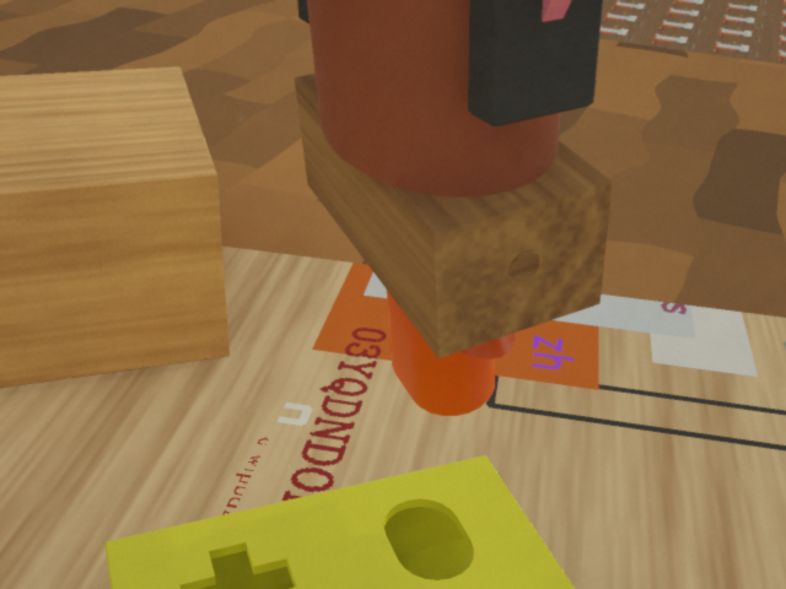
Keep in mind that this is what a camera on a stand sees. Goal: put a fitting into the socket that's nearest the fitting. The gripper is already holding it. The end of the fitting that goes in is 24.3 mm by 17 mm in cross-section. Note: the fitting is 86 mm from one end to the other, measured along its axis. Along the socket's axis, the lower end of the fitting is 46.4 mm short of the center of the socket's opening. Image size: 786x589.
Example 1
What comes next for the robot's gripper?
Tilt the fitting's back end 4.6° to the right and 6.3° away from the viewer, pivoting on its tip. Roll it 3.5° clockwise, as seen from its back end. Shift the fitting 1.8 mm away from the viewer. Then guide it straight in.
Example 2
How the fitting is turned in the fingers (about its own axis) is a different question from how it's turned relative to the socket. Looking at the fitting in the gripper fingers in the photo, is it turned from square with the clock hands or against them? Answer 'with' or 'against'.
with
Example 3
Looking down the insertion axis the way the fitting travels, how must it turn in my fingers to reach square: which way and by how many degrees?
Counterclockwise, 4.5 degrees
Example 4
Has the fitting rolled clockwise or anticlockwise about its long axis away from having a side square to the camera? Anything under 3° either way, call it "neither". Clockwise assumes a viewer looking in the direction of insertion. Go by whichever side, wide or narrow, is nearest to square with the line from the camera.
Anticlockwise
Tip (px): (442, 376)
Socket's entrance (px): (428, 537)
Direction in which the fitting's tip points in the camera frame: [0.05, 0.80, 0.60]
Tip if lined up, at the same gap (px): (441, 370)
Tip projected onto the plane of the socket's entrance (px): (429, 543)
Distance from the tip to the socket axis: 1.8 mm
